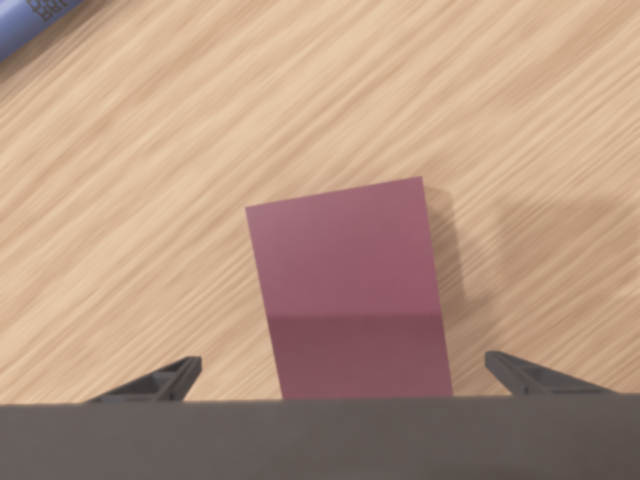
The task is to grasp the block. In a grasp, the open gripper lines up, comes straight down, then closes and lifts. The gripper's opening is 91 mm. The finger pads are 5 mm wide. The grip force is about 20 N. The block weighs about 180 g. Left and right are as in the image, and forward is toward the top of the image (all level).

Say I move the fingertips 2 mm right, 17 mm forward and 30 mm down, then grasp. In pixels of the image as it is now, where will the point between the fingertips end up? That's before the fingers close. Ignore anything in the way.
(344, 287)

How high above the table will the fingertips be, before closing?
22 mm

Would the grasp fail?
No.

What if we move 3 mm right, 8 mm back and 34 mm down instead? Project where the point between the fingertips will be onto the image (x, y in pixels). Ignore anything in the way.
(345, 344)

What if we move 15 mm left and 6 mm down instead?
(297, 353)

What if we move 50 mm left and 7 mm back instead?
(189, 382)

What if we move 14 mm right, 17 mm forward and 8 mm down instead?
(382, 301)

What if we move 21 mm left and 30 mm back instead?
(280, 448)

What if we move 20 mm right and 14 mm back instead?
(403, 401)
